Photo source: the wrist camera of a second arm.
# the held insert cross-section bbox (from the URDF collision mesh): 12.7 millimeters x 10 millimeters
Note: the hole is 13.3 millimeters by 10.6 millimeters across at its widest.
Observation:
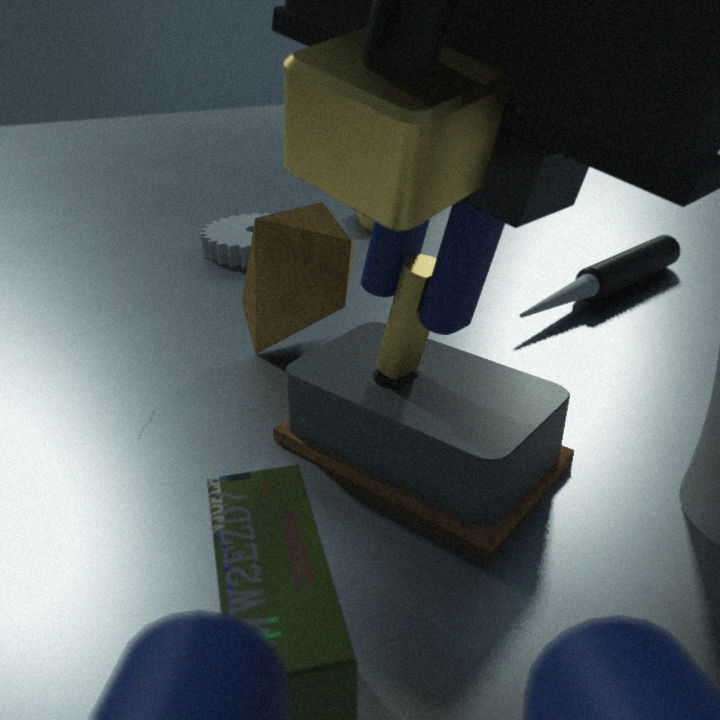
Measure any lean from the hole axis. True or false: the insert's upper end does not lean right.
false

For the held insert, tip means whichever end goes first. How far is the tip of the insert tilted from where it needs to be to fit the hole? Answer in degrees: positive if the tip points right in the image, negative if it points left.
-12°

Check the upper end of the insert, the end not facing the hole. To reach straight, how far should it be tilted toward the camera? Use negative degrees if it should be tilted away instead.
-6°
